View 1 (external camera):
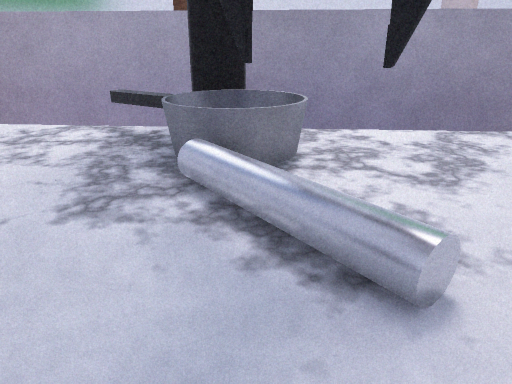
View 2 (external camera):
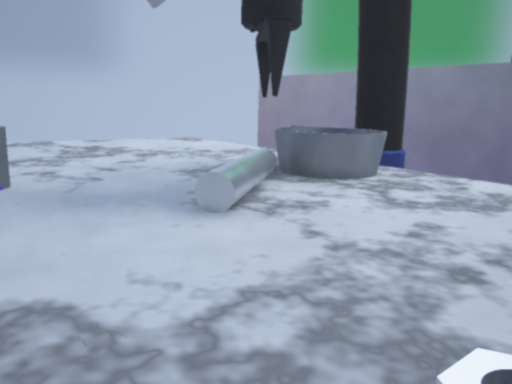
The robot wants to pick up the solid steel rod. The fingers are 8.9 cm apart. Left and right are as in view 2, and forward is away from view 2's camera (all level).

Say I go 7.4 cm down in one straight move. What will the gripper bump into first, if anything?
The solid steel rod
